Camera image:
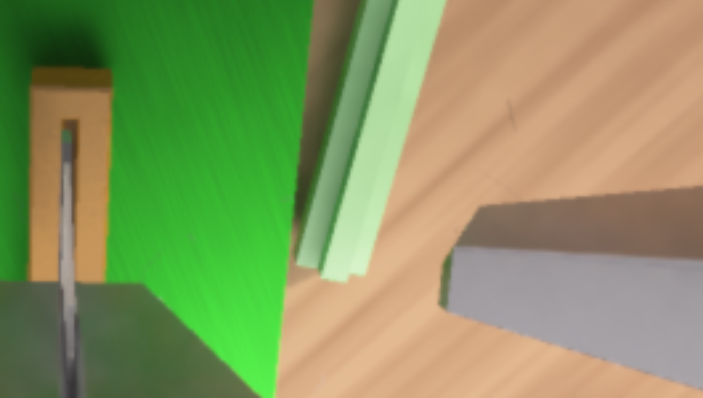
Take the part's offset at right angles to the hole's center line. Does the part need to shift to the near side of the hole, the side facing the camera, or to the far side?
far
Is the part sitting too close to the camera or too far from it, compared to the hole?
Too close
